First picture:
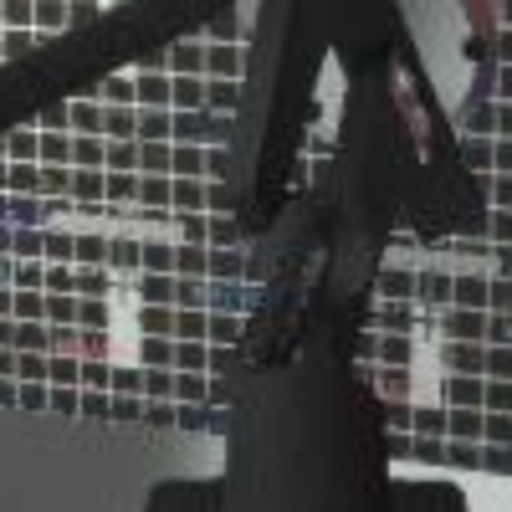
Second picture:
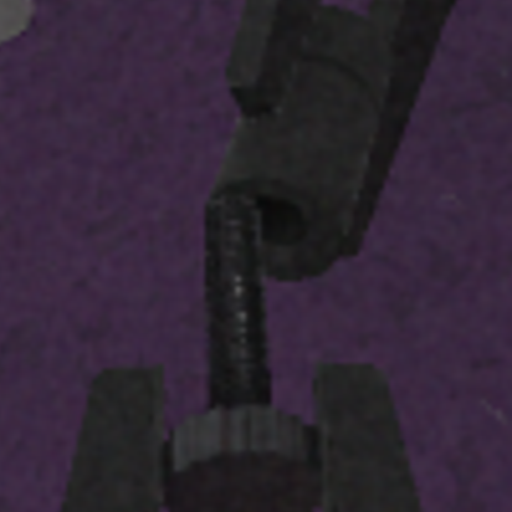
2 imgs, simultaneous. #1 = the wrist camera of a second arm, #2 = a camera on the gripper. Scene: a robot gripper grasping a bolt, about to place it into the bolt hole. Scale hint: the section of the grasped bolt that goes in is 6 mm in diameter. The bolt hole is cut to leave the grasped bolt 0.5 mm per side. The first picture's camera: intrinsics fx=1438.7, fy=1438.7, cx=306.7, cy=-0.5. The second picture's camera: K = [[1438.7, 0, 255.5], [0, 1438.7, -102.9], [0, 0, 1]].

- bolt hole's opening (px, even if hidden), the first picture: [306, 419]
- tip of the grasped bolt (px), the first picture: [249, 384]
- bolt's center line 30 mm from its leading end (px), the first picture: [315, 243]
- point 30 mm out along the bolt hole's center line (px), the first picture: [306, 220]
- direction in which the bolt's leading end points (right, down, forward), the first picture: [-0.22, 0.30, -0.93]
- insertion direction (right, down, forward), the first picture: [0.00, 0.51, -0.86]
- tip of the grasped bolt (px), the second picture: [232, 213]
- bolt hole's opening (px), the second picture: [273, 230]
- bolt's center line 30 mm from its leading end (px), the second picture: [243, 486]
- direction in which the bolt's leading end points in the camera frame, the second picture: [-0.04, -0.61, 0.79]
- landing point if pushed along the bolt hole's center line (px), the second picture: [240, 192]
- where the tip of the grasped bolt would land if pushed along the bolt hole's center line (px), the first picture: [247, 409]
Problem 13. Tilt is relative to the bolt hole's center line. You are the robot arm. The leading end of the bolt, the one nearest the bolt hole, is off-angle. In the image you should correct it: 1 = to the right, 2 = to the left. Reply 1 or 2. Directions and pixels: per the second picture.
1
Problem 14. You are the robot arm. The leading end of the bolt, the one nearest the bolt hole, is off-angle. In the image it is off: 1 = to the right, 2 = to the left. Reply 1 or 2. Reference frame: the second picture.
2
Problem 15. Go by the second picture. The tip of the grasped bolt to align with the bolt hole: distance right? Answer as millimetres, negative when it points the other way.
5
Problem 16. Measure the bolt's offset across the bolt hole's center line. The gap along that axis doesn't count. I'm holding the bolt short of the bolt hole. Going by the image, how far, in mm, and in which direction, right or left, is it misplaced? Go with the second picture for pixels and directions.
5 mm, left
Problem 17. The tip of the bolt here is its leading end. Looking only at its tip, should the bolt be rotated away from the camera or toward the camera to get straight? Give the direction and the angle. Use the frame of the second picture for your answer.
Away from the camera, 2.5°
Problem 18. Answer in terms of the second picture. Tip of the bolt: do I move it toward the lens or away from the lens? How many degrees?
Away from the lens, 2.5°
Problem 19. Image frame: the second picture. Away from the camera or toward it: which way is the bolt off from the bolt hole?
toward
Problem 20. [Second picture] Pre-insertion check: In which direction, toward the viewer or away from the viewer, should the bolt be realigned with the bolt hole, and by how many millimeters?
Away from the viewer, 4 mm
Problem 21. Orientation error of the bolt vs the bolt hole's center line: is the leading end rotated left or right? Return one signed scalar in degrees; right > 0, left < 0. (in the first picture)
-13.2
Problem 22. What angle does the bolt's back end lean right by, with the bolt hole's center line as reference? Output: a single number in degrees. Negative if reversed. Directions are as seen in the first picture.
13.2
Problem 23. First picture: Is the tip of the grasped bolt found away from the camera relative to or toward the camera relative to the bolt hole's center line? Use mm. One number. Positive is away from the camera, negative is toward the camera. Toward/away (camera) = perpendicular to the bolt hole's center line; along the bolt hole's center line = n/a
-1
